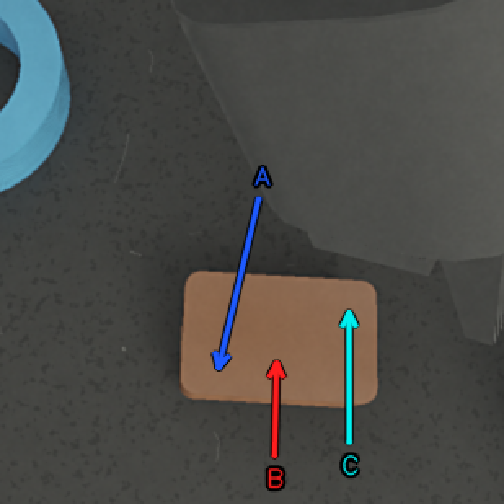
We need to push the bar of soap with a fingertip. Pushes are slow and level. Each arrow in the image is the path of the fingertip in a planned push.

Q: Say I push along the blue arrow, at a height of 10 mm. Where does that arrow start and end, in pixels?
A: From (258, 198) to (218, 367)

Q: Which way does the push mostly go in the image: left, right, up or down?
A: down

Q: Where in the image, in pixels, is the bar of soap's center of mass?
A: (274, 341)

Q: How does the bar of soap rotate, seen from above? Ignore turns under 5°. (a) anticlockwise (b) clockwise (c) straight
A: a
